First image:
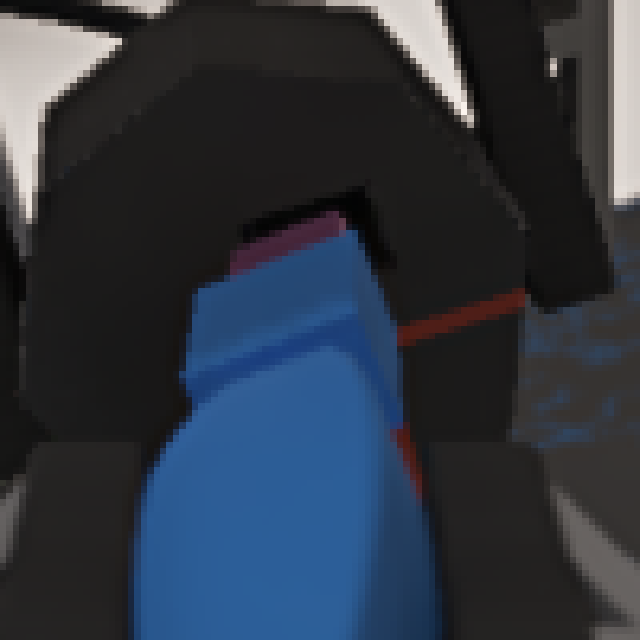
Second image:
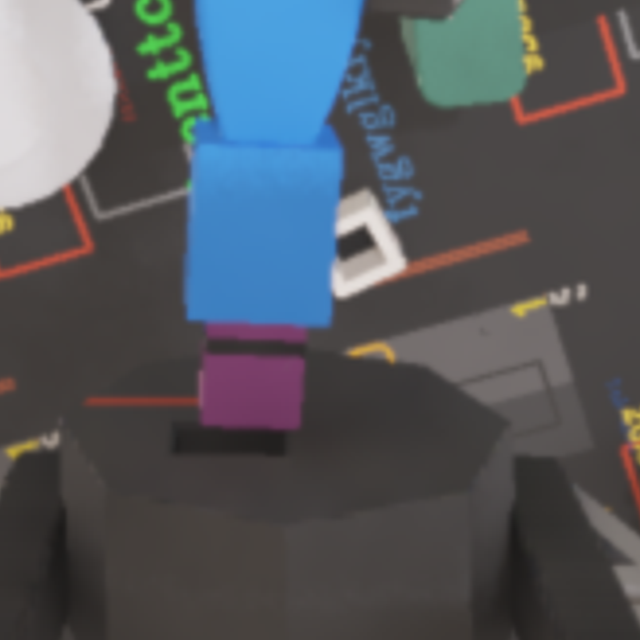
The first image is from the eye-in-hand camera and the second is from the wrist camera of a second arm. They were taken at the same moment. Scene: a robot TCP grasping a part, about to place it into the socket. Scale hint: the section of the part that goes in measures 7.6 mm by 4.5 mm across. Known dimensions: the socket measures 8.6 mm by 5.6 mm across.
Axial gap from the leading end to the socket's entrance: 2 mm
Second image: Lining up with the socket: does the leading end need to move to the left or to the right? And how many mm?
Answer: Left, 1 mm
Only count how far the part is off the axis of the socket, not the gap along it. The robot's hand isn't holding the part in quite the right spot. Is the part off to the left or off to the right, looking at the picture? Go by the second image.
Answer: It's off to the right.
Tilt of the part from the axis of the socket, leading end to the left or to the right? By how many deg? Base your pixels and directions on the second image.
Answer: Left, 5°
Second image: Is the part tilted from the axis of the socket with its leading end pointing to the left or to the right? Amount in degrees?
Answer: Left, 5°
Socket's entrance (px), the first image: (318, 247)
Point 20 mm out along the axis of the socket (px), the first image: (354, 395)
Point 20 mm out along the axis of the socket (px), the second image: (224, 182)
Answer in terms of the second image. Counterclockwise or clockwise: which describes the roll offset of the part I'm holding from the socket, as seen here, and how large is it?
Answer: Counterclockwise, 6°.
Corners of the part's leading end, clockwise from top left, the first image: (233, 248), (337, 207), (364, 272), (259, 312)
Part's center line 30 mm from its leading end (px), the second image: (272, 36)
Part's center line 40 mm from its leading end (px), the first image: (286, 554)
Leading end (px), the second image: (247, 413)
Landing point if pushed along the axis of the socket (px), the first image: (295, 246)
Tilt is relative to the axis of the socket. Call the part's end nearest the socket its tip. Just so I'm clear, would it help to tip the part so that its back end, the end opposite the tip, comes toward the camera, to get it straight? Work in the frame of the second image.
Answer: No
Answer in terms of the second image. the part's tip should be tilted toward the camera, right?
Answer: yes
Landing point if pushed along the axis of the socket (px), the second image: (248, 441)
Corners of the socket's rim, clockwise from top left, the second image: (177, 423), (284, 424), (285, 453), (172, 452)
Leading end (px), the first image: (298, 260)
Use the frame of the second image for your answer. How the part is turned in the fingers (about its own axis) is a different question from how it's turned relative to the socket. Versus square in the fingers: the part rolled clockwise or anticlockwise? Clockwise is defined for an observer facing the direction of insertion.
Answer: Anticlockwise
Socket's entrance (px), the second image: (229, 438)
